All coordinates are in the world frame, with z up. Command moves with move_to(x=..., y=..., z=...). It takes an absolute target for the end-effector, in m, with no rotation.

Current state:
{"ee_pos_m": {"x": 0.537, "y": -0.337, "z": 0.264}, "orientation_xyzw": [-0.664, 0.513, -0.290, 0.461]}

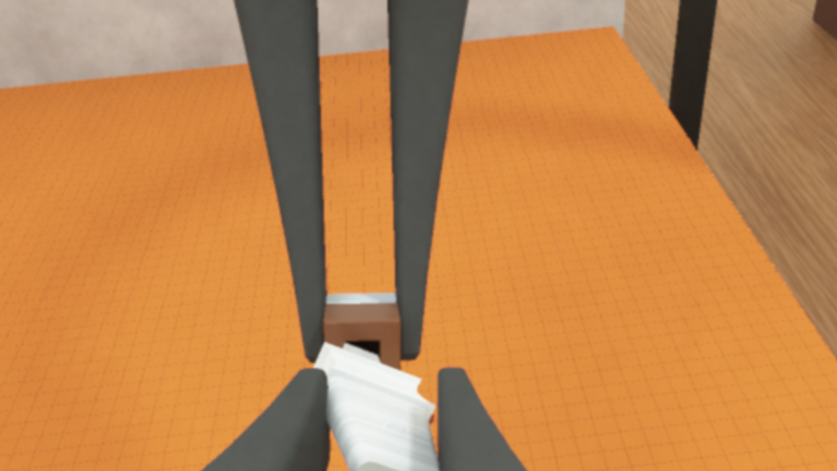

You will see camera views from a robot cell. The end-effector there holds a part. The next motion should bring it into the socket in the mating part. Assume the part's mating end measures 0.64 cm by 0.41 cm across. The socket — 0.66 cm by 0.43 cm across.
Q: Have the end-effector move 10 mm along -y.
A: move_to(x=0.537, y=-0.347, z=0.264)
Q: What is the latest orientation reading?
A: [-0.664, 0.513, -0.290, 0.461]
